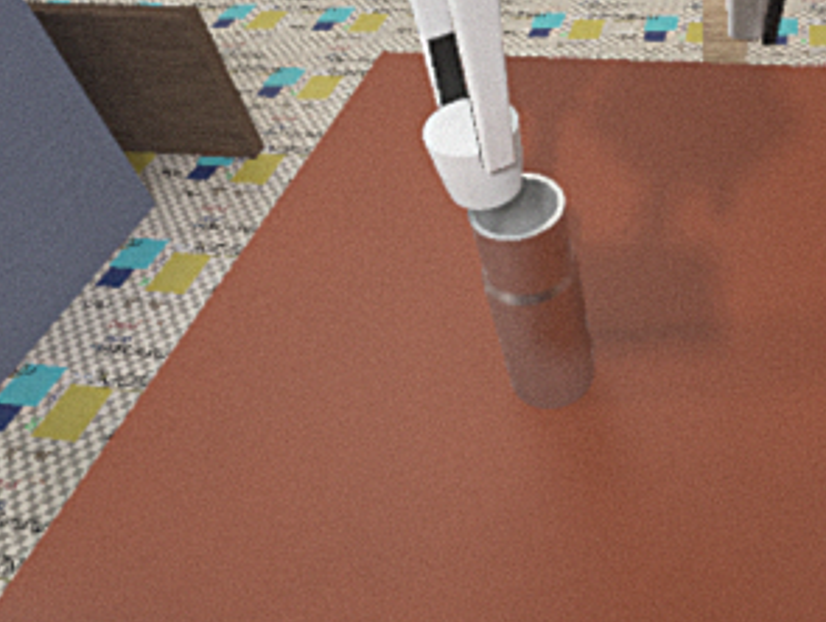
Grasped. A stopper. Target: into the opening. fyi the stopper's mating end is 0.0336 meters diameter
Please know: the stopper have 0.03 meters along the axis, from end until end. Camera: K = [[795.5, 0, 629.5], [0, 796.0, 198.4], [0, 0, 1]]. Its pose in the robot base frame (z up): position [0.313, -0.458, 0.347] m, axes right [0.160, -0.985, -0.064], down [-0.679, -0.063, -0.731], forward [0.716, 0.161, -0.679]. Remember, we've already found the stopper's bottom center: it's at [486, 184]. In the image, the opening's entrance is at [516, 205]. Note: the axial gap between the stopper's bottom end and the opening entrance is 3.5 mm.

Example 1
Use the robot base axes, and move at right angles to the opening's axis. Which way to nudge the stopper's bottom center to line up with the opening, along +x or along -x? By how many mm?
7.5 mm -x
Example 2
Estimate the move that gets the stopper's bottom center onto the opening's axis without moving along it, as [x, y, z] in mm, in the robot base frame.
[-7.5, -13.9, 0.0]
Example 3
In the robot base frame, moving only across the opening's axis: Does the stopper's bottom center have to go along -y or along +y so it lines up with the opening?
-y
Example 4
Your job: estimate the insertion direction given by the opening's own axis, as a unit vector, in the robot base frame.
[0.00, 0.00, -1.00]
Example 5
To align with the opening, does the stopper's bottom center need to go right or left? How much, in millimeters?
9.4 mm right
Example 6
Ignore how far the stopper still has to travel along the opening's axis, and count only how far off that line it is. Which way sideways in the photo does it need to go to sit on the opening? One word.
right
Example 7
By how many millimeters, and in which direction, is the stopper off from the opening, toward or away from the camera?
12.6 mm away from the camera
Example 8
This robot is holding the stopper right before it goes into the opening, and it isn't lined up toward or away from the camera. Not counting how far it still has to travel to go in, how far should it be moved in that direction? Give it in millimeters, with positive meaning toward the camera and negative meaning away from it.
+12.6 mm
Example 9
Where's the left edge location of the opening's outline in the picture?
[473, 215]
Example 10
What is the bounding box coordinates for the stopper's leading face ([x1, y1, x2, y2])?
[450, 160, 522, 209]
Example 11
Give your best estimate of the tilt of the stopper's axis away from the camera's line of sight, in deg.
50
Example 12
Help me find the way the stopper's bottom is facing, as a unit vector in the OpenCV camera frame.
[0.07, 0.73, 0.68]
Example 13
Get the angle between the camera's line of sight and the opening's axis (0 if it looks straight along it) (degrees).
48
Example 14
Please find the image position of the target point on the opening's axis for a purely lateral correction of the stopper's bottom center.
[514, 199]
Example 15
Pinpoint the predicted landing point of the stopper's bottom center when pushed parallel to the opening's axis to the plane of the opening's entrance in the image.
[488, 190]
